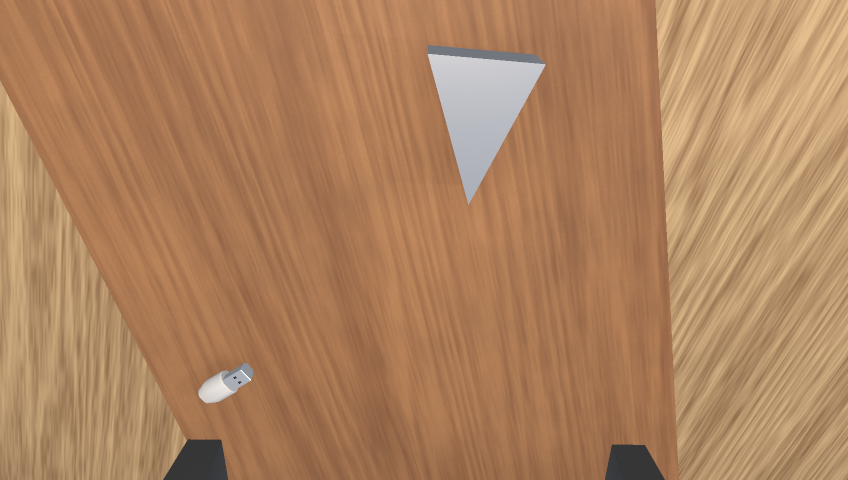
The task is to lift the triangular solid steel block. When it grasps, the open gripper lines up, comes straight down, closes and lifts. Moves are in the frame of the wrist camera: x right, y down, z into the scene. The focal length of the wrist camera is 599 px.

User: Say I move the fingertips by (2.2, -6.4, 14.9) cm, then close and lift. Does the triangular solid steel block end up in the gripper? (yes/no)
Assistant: yes
